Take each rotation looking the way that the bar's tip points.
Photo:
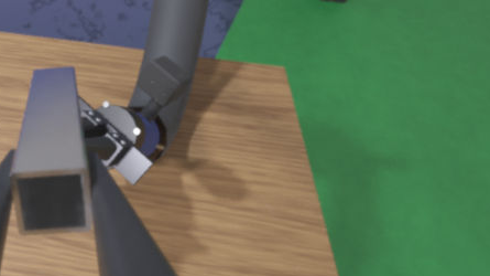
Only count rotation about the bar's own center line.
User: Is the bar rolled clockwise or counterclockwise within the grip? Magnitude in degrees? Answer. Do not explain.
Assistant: 6° counterclockwise
